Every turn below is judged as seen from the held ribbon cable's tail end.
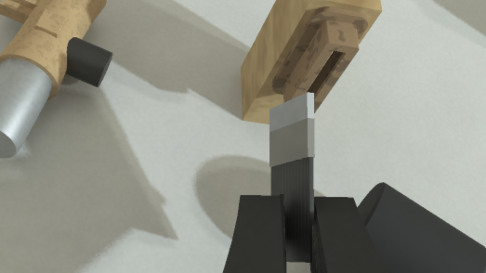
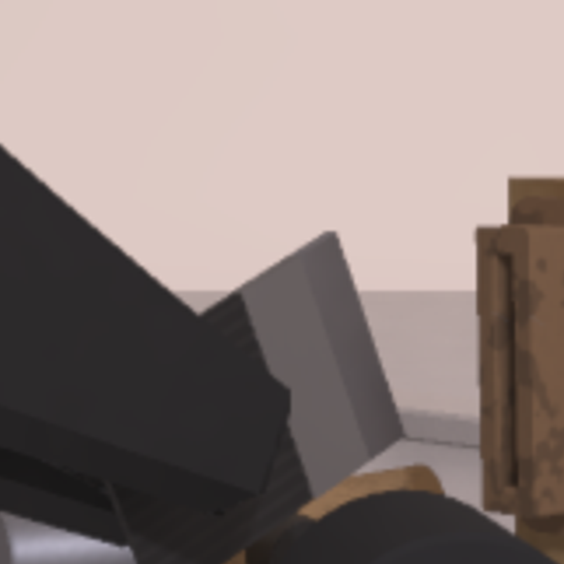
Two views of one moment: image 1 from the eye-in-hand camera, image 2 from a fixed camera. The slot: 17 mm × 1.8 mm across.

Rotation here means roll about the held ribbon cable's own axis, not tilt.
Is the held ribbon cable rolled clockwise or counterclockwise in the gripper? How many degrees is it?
clockwise, 20 degrees
